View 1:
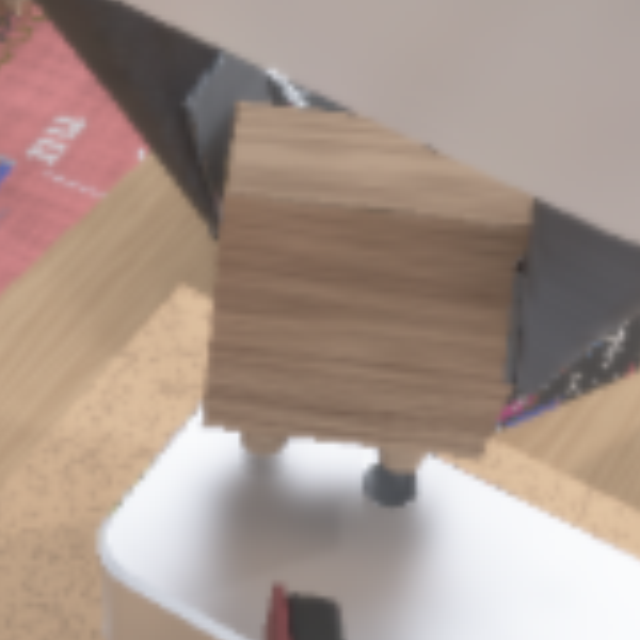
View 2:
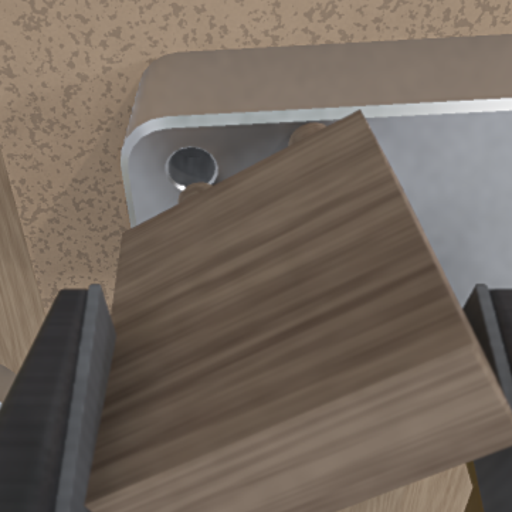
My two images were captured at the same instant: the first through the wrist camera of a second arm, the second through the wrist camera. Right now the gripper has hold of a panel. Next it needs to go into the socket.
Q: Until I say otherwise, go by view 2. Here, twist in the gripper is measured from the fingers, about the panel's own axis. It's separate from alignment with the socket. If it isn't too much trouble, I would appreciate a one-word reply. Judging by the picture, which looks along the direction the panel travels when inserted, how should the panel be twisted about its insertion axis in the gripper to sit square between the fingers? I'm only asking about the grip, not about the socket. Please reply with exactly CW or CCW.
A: CW

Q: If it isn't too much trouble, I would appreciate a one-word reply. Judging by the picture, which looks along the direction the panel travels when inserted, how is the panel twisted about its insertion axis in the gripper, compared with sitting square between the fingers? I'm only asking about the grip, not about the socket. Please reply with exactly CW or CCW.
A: CCW

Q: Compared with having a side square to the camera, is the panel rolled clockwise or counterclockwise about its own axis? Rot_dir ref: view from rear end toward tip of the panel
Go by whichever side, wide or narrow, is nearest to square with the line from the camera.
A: Counterclockwise

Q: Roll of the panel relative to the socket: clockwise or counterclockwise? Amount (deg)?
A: Counterclockwise, 27°

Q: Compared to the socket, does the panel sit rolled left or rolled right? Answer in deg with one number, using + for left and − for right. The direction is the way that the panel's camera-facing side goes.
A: 27

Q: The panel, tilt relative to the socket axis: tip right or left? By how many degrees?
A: Left, 3°

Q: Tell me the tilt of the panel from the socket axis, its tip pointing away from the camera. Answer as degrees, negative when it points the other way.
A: -1
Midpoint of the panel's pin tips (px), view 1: (331, 446)
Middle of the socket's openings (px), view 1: (330, 452)
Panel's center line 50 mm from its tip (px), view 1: (389, 217)
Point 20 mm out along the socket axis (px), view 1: (345, 371)
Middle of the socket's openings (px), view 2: (254, 166)
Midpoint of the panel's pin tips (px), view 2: (254, 171)
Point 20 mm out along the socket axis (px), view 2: (259, 233)
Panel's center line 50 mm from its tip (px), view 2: (291, 404)
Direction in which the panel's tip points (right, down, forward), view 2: [-0.06, -0.53, 0.85]
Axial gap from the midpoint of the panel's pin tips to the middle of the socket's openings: 1.7 mm
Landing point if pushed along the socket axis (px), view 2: (254, 166)
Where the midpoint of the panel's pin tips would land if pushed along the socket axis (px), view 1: (330, 452)
